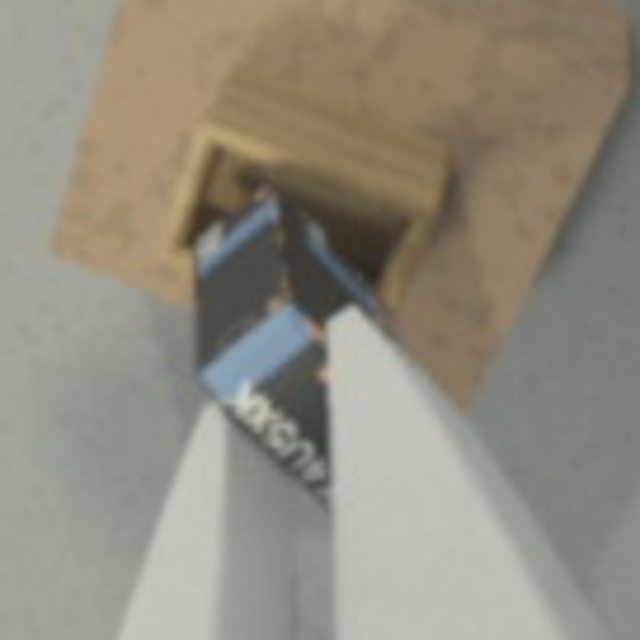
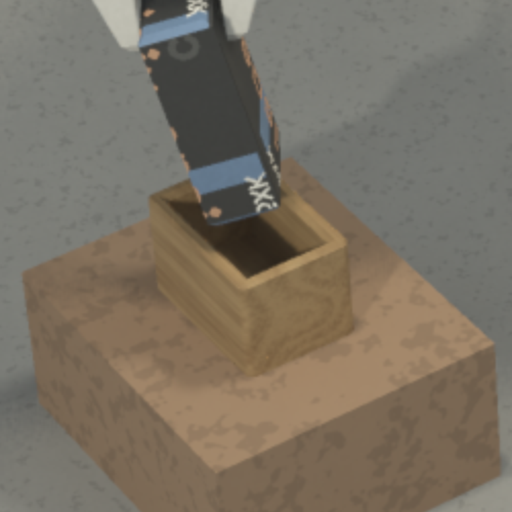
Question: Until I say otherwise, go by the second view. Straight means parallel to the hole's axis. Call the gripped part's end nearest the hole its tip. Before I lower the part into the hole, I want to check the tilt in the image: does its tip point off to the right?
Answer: Yes
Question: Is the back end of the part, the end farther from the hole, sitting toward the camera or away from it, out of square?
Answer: Away from it
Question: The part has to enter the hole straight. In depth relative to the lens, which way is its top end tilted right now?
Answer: Away from the lens
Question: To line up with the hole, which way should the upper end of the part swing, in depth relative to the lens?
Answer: Toward the lens
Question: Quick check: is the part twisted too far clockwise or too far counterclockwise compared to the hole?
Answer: clockwise
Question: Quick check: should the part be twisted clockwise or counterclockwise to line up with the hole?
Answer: counterclockwise
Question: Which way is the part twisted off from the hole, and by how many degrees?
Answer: Clockwise, 30.3°
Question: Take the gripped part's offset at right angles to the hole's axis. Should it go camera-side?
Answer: Yes.
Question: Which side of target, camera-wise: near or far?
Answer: Far.
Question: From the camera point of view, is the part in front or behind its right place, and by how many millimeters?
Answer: Behind, 1.9 mm
